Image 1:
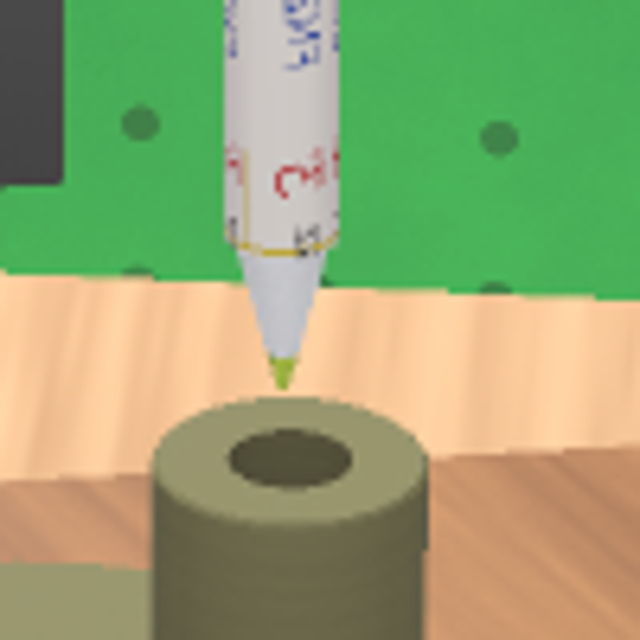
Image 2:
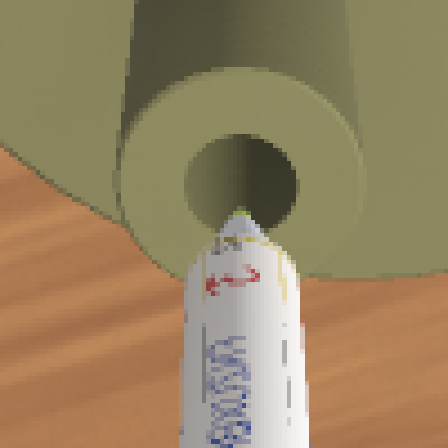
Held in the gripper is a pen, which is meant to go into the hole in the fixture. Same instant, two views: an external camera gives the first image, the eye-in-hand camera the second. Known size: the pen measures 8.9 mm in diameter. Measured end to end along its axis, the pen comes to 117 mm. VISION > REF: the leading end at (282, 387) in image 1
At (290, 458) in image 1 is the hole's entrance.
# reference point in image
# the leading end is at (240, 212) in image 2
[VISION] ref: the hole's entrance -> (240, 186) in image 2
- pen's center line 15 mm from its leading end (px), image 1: (282, 216)
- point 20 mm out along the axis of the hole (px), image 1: (294, 232)
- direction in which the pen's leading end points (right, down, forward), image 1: [0.03, 0.88, 0.47]
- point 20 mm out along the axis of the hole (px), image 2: (240, 297)
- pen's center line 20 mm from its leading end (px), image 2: (242, 326)
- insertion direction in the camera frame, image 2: [-0.07, -0.54, 0.84]
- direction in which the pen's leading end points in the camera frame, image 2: [-0.08, -0.53, 0.85]
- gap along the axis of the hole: 6.4 mm
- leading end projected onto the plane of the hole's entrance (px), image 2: (240, 179)
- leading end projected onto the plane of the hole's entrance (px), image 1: (281, 459)

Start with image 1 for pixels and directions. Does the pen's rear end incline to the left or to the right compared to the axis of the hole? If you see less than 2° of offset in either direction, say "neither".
neither

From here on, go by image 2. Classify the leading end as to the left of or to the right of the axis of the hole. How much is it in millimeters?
0.0 mm
